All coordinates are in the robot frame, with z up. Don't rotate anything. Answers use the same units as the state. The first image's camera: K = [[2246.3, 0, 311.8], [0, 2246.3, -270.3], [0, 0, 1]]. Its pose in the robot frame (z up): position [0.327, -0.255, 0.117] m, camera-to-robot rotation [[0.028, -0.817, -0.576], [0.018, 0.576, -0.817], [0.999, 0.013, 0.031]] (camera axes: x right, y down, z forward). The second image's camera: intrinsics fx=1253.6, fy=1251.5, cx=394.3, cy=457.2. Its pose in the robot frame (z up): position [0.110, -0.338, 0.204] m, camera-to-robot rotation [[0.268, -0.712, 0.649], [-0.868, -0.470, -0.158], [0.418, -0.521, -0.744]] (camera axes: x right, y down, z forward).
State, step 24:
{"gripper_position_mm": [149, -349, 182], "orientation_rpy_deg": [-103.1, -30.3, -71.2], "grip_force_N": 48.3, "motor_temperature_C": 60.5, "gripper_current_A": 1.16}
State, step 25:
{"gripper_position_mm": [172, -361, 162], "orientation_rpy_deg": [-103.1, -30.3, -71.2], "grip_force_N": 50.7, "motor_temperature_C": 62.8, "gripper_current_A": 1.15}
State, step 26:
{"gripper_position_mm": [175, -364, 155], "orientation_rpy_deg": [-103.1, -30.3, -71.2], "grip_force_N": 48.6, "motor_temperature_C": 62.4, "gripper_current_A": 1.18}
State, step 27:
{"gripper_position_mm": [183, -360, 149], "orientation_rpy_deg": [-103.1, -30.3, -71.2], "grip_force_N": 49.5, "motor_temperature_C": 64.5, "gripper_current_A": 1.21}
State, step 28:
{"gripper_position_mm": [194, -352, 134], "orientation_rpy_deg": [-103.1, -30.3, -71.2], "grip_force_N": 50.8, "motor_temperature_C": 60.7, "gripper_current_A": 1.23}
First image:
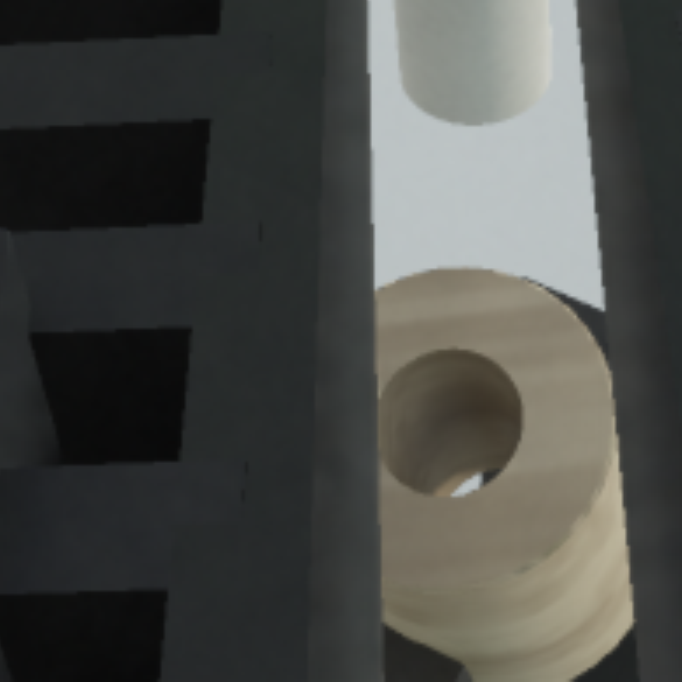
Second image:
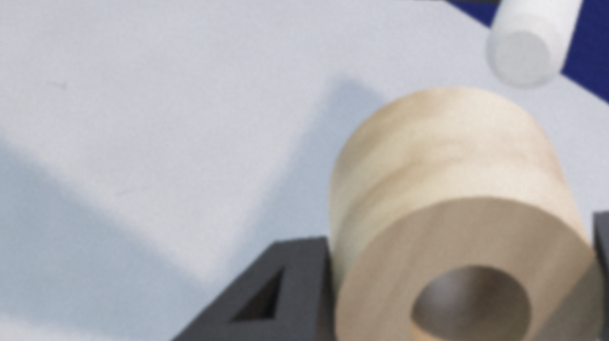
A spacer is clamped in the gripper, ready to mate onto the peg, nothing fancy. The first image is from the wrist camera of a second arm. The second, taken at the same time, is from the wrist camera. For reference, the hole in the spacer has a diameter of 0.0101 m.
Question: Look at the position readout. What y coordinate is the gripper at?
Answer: -352 mm
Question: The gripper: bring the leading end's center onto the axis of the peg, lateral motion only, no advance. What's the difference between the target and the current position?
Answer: [0, -2, 3]
